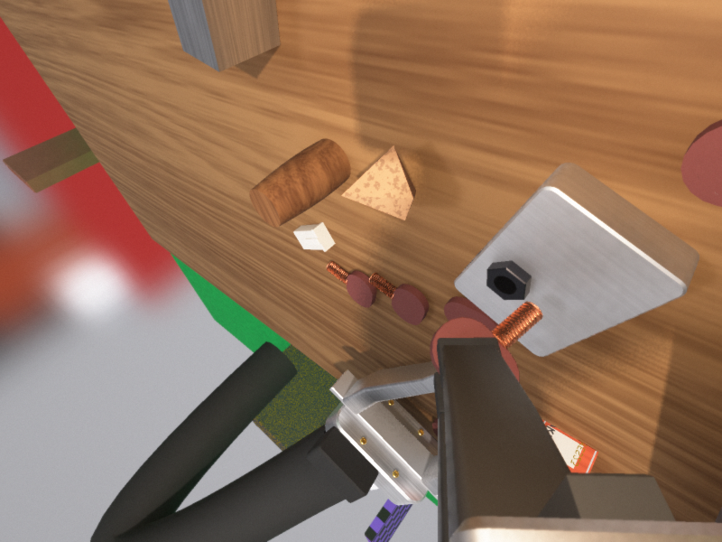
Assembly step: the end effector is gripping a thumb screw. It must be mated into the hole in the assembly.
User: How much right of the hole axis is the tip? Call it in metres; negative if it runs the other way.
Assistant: 0.013
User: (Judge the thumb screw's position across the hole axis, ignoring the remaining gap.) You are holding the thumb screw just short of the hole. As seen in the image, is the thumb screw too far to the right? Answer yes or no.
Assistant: Yes
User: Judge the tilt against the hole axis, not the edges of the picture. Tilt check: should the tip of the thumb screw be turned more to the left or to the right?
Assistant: left
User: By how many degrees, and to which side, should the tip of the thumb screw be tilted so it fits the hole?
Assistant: 12.3° to the left
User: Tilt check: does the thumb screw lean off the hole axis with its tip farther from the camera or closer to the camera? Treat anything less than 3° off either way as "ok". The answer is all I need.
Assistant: Closer
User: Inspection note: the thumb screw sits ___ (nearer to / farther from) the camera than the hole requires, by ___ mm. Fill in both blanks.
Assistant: Nearer to, 2 mm
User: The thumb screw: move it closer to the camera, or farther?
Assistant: Farther
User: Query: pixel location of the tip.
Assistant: (533, 309)
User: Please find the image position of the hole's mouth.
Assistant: (504, 285)
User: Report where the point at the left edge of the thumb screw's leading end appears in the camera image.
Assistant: (525, 302)
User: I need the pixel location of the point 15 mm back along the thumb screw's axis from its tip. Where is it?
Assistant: (503, 336)
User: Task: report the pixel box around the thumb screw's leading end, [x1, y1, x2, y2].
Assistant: [524, 301, 543, 318]
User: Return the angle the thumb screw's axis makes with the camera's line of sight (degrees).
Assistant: 63.0°
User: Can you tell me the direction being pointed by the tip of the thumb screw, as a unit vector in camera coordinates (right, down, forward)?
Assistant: [0.78, -0.58, 0.21]
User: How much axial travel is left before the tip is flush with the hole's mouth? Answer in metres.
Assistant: 0.005 m
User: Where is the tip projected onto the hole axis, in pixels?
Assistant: (499, 293)
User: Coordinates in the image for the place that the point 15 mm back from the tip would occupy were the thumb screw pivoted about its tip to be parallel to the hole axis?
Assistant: (514, 339)
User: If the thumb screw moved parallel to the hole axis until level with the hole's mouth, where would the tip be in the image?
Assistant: (539, 301)
